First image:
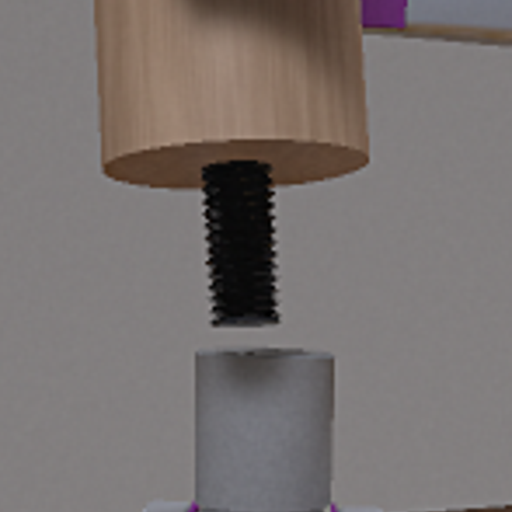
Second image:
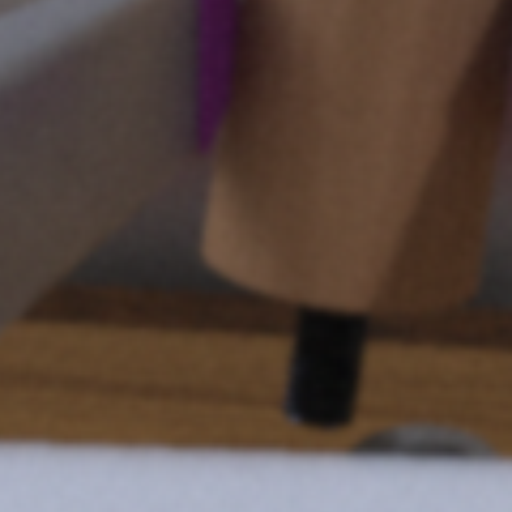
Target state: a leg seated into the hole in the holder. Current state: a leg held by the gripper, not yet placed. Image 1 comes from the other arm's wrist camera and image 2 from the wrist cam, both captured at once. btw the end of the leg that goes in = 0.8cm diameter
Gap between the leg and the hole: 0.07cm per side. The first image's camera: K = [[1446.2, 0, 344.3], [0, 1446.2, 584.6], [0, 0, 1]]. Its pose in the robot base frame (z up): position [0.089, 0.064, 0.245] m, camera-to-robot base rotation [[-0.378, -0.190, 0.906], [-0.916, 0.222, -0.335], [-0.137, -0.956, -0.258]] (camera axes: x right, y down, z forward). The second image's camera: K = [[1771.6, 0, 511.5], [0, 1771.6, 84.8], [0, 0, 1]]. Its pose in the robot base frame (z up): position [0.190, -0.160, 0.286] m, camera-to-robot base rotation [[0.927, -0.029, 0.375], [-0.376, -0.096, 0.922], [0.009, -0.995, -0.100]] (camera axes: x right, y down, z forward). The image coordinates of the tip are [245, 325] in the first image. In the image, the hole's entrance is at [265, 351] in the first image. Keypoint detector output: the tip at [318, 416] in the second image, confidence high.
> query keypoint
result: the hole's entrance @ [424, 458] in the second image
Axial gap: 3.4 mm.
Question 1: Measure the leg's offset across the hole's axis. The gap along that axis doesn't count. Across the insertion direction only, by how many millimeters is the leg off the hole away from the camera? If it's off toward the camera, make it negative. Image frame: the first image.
-11.3 mm

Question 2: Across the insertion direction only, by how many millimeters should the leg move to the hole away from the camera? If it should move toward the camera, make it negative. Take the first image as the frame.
+11.3 mm

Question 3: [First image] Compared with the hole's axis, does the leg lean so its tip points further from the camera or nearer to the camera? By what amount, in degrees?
nearer, 7 degrees

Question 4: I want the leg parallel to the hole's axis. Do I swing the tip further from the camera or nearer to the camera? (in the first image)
further

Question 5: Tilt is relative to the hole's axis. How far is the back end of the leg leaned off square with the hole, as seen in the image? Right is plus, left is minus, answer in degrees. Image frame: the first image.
-4°

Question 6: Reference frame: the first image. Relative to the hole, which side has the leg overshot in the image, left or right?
Left

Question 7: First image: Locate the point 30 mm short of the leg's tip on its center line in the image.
[229, 38]

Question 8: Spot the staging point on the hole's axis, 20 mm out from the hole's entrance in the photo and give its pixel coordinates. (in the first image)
[268, 172]

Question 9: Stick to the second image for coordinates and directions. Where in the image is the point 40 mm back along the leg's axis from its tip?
[376, 44]

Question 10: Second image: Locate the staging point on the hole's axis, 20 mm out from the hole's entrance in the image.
[432, 279]

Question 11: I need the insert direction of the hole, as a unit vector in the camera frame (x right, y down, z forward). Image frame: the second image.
[-0.05, 0.96, 0.26]

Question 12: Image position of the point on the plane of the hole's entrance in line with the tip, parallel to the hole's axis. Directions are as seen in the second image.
[317, 445]

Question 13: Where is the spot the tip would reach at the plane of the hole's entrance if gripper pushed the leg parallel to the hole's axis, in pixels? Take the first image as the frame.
[245, 356]

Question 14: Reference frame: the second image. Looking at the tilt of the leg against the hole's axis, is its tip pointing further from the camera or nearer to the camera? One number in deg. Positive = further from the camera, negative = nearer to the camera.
-4

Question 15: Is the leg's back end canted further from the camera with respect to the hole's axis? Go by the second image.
yes
